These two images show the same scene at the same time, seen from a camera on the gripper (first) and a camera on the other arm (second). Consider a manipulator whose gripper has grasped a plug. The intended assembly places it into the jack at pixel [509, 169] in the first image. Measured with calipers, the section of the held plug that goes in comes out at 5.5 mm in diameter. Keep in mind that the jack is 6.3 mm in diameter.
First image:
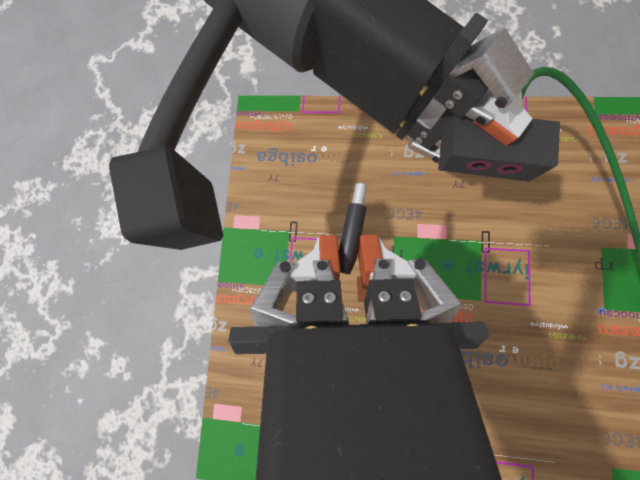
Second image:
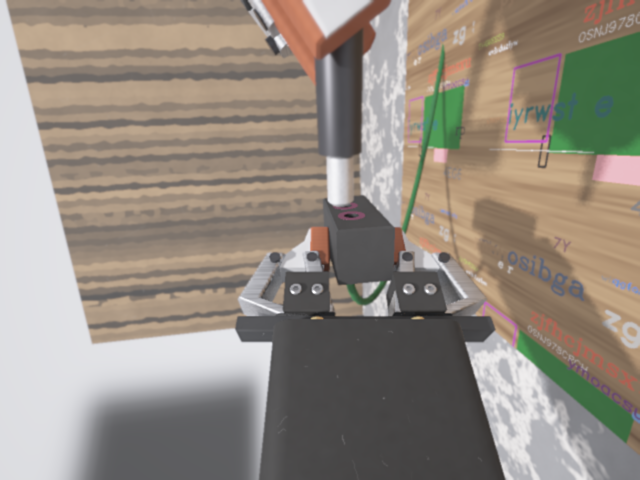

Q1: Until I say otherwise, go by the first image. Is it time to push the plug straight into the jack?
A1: No. Tilt the plug's tail end 3.3 degrees to the right, pivoting on its tip. Shift the plug 66.5 mm to the right and 30.9 mm further from the camera. Then slide it straight in.
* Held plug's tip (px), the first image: (361, 183)
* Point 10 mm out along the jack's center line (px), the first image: (508, 188)
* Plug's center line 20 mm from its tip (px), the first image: (353, 224)
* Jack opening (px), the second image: (345, 205)
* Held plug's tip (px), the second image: (340, 203)
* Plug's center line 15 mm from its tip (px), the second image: (339, 132)
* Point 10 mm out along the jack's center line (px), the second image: (344, 184)
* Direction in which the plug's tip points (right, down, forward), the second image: [0.04, 0.90, 0.43]
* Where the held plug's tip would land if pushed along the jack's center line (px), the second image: (343, 289)
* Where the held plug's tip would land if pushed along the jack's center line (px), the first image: (368, 140)
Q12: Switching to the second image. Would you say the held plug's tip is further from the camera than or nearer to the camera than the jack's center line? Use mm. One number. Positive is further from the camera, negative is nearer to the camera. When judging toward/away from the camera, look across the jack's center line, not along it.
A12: -73.4
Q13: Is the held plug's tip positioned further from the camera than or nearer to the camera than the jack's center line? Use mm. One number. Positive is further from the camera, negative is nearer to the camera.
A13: -73.4
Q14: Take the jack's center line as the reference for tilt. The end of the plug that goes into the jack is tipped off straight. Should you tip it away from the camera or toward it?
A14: toward
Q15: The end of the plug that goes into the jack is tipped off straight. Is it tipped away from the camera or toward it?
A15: away
